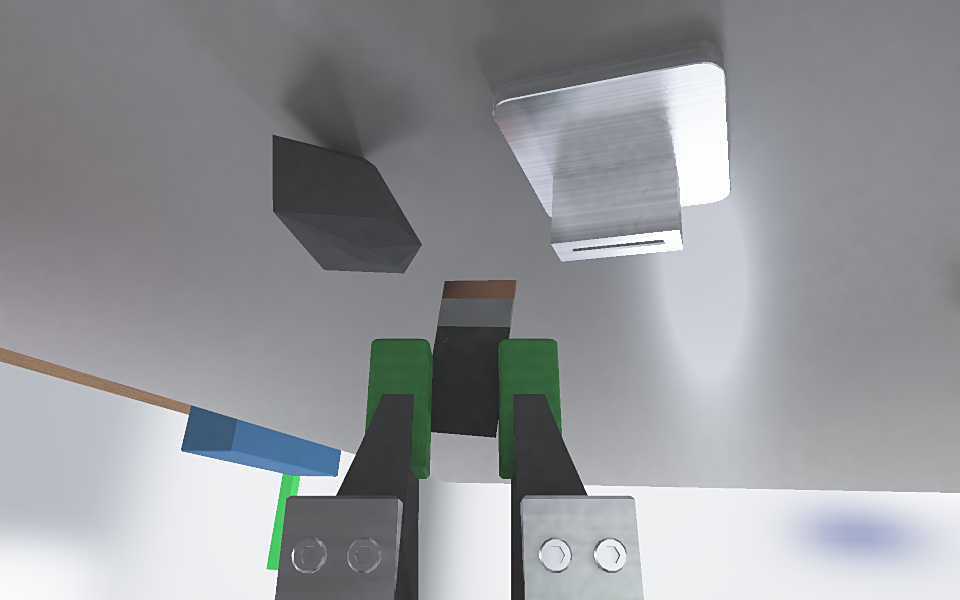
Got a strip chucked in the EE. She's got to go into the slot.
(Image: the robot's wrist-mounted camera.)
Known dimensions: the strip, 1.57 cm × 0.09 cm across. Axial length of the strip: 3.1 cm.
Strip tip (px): (480, 281)
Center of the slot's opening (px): (616, 246)
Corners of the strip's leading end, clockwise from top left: (444, 280), (515, 279), (516, 281), (446, 282)
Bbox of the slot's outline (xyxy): [571, 240, 663, 253]
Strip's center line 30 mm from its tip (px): (457, 426)
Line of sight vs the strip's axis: 69°
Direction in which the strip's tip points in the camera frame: [0.14, -0.93, 0.34]
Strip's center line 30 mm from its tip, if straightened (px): (469, 427)
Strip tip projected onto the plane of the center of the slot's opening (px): (480, 275)
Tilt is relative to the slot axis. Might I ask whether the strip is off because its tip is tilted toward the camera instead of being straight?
Yes
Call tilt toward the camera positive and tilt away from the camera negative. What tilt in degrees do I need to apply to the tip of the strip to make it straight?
-2°
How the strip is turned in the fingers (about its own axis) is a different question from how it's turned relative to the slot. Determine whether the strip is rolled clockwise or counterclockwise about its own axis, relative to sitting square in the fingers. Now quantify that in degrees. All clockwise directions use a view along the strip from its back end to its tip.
Counterclockwise, 21°
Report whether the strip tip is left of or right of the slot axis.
Left
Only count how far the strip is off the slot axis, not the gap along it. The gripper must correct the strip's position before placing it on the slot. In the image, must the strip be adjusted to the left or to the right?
To the right
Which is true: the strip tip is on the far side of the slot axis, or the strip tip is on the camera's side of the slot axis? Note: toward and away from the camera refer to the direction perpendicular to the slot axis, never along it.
Far side
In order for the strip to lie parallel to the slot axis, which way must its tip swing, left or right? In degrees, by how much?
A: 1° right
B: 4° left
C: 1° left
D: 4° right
B
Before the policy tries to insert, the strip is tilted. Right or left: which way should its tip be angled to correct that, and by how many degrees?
Left, 4 degrees
